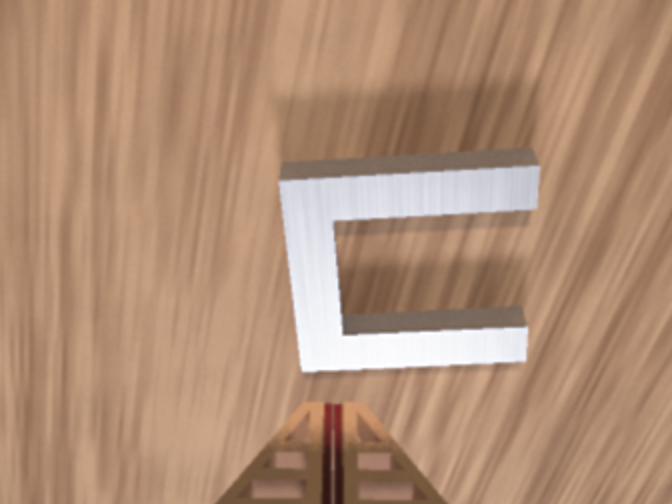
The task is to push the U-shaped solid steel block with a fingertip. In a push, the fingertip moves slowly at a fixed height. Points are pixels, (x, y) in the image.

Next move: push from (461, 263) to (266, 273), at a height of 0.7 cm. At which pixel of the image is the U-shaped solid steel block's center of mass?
(387, 268)

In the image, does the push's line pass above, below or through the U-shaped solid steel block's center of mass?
Through it

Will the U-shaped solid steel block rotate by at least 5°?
No
